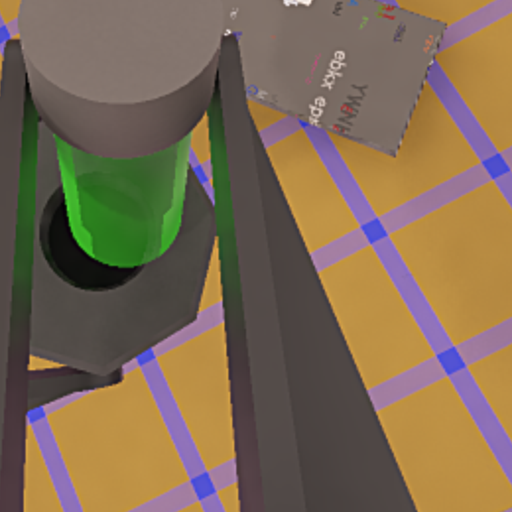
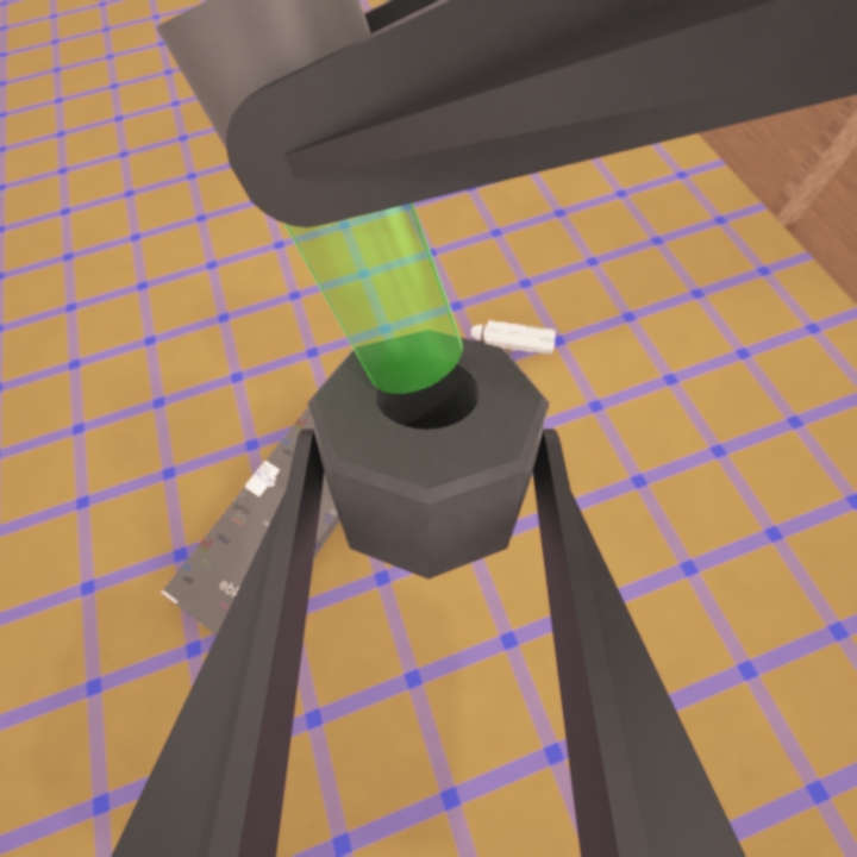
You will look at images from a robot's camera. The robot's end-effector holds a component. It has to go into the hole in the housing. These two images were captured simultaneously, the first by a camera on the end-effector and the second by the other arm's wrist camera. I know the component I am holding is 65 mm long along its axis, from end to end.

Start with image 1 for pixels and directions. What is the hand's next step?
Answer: Tilt the component's rear end 2.1° right and 18.3° down in the image, pivoting on its tip. Shift the component 5 mm left and 3 mm down in the image. Then guide it straight in.
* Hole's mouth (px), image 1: [97, 230]
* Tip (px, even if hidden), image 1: [125, 213]
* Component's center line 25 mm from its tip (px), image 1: [123, 155]
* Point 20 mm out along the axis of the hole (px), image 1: [97, 224]
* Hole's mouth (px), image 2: [426, 391]
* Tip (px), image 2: [416, 361]
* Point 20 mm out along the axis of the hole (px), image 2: [426, 312]
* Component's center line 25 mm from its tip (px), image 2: [370, 260]
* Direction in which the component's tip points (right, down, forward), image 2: [0.32, 0.65, 0.69]
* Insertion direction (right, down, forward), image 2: [0.00, 0.68, 0.73]
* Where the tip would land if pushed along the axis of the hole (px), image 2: [416, 374]
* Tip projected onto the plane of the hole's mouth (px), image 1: [124, 214]
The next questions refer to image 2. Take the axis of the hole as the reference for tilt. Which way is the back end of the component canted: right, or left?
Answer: It's canted left.
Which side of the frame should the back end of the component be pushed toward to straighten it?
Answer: Right
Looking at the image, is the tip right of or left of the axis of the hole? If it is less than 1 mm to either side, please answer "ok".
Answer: Left
